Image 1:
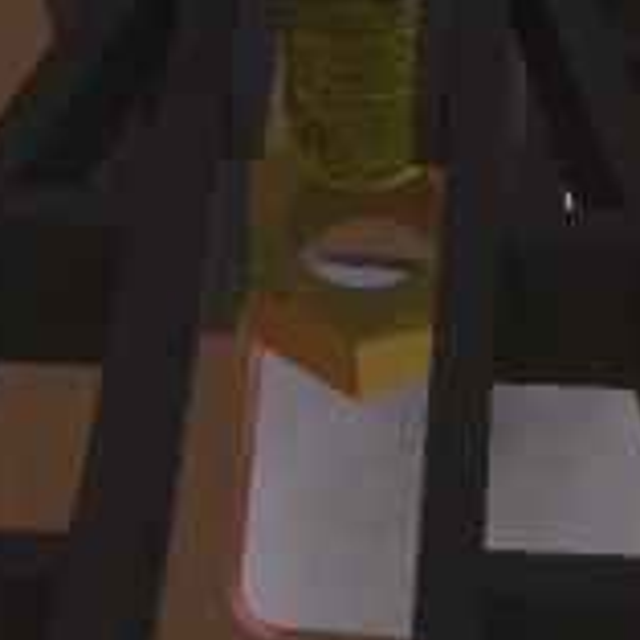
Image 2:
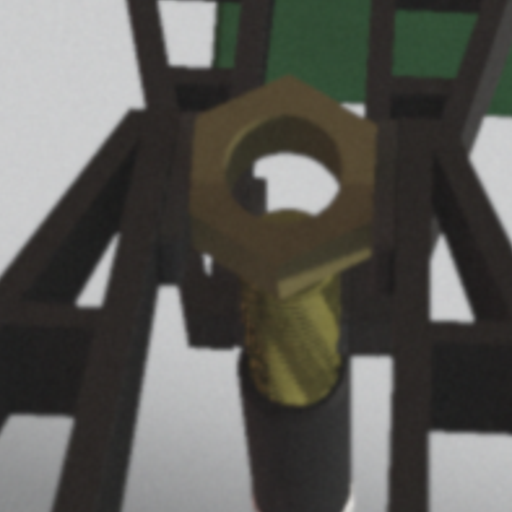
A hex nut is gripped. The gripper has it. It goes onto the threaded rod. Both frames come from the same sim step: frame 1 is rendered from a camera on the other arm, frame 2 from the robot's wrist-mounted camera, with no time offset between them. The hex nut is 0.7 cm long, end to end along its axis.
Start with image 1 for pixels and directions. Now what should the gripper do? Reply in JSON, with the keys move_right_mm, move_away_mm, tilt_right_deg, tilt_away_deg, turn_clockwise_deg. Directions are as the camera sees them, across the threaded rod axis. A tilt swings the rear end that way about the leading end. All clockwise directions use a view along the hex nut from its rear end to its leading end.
{"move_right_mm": 0.0, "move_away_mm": 0.0, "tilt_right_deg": 0, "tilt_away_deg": 0, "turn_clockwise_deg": 0}
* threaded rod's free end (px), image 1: (364, 128)
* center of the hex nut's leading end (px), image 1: (366, 218)
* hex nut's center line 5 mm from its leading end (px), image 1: (367, 266)
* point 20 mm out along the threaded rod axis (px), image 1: (368, 322)
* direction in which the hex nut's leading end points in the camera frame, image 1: [0.03, -0.57, -0.82]
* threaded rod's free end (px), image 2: (287, 252)
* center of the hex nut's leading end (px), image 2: (285, 206)
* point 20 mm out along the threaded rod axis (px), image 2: (281, 142)
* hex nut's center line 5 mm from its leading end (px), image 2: (283, 178)
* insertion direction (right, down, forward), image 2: [-0.01, 0.40, 0.92]
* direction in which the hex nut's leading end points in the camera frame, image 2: [-0.02, 0.40, 0.91]
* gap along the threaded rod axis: 9 mm
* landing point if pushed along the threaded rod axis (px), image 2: (288, 252)
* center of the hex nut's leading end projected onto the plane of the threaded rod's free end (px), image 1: (364, 129)
